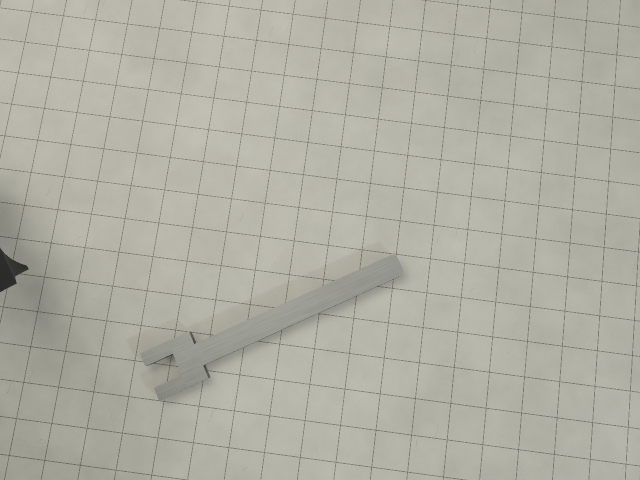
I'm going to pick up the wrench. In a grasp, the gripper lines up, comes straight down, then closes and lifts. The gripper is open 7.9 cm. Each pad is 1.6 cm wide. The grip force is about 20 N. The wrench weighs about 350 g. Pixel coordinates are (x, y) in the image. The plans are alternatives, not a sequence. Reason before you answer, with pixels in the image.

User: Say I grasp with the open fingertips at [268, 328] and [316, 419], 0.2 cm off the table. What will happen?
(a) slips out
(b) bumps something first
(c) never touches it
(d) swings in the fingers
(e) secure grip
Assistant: Way in: a finger hits the wrench at [260, 332].
Answer: b

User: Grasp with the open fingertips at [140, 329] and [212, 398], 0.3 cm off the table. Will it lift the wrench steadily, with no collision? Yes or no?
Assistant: Way in: clear.
The fingers overlap it by 0.7 cm from their tips.
Width at the pads: 4.9 cm
Once gripped, the pads press on it about 20° from head-on.
Weight: about 350 g
Center of mass: [265, 324], 7.4 cm horizontally from the middle of where it's gripped
That's more twist than the pads can resist.
Answer: No

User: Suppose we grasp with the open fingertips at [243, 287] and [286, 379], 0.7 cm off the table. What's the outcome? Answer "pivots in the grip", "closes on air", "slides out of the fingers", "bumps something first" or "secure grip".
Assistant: Way in: clear.
The fingers overlap it by 0.3 cm from their tips.
Width at the pads: 1.7 cm
Once gripped, the pads press on it head-on.
Weight: about 350 g
Center of mass: [265, 324], 0.3 cm horizontally from the middle of where it's gripped
The pads can hold that.
Answer: secure grip

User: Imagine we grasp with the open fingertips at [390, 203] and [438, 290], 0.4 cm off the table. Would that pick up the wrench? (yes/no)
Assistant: Way in: clear.
Between the pads: nothing. They close 0.9 cm to the side of it.
Answer: no

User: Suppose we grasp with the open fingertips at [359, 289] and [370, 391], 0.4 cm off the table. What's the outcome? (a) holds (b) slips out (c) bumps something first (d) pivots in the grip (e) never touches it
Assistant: Way in: a finger hits the wrench at [352, 290].
Answer: c

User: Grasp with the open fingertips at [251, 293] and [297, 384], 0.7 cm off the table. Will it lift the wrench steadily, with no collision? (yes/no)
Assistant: Way in: clear.
The fingers overlap it by 0.3 cm from their tips.
Width at the pads: 1.7 cm
Once gripped, the pads press on it head-on.
Weight: about 350 g
Center of mass: [265, 324], 0.1 cm horizontally from the middle of where it's gripped
The pads can hold that.
Answer: yes
